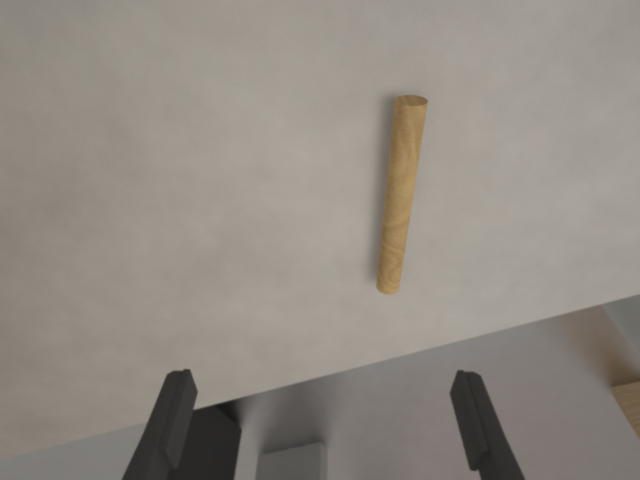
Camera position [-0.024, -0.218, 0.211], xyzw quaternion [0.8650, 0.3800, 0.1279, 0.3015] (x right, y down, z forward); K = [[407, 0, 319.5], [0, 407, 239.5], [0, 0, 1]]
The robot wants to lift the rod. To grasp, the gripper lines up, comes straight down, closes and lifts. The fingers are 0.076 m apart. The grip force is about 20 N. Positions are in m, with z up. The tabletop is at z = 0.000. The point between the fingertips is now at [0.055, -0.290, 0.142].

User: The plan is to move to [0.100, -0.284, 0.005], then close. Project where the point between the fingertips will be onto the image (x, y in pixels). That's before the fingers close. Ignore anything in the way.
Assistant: [381, 207]

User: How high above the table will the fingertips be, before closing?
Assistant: 0.005 m

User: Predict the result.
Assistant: It's held firmly, and lifts cleanly.

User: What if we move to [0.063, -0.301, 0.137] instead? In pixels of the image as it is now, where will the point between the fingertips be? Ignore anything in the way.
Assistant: [315, 390]

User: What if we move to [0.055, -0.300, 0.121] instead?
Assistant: [302, 337]

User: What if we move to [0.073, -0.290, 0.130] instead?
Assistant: [360, 371]
